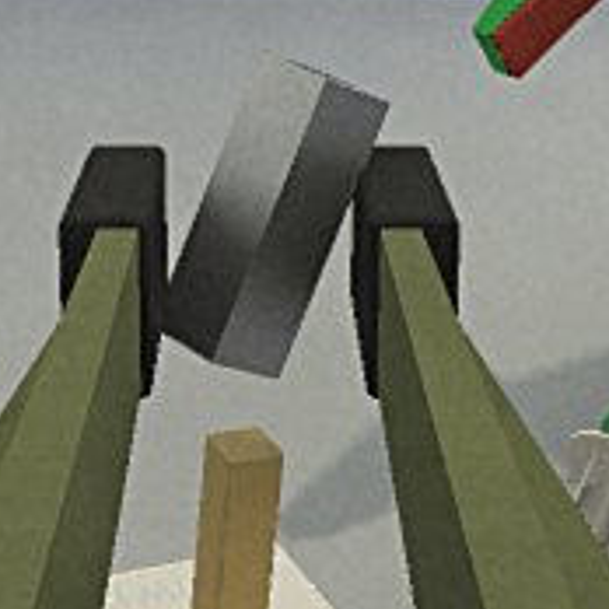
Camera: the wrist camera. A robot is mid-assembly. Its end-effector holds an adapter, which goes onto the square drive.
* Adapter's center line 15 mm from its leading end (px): (274, 203)
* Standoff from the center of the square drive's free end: 13.1 mm
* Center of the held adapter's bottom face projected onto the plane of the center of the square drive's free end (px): (205, 468)
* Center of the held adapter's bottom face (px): (217, 344)
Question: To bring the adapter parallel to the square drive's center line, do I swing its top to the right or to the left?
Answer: Left
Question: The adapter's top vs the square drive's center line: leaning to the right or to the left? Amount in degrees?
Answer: 16.7 degrees right
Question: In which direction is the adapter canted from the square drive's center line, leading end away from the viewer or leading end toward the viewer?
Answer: Toward
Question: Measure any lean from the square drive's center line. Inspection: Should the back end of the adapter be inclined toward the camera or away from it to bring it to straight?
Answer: The back end should be inclined 8.4° toward the camera.
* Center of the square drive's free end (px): (244, 444)
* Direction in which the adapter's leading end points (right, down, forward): [-0.37, 0.93, 0.01]
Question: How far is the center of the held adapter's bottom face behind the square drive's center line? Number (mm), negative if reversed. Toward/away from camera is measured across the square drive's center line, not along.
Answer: -5.7
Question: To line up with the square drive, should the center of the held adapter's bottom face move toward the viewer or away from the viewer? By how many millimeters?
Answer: 5.7 mm away
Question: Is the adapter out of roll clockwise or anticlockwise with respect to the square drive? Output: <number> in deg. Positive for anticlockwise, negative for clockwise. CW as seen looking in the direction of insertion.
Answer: -1.4
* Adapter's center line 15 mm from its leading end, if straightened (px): (230, 197)
